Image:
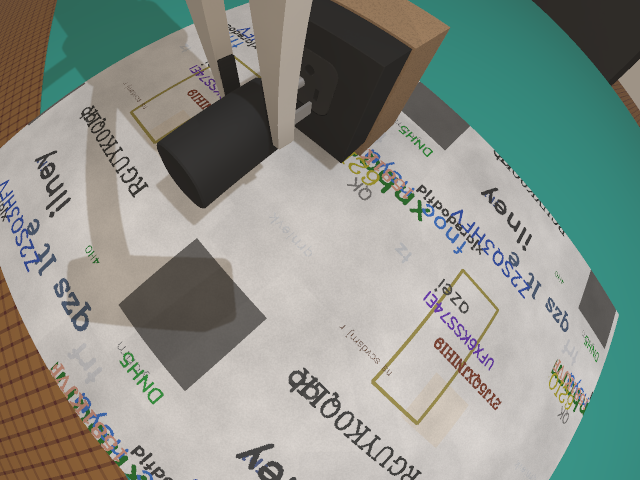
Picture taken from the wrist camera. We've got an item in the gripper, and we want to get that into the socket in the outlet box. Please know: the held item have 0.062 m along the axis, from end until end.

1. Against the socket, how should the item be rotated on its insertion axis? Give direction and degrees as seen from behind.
Clockwise 6°
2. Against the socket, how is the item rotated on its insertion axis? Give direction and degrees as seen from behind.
Anticlockwise 6°
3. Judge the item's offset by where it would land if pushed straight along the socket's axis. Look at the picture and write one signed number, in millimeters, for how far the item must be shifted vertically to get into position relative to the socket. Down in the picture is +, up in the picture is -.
-2.7 mm
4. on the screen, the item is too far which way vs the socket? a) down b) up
a
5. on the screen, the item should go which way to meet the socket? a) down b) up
b
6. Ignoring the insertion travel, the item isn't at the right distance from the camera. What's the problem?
It's too close to the camera.
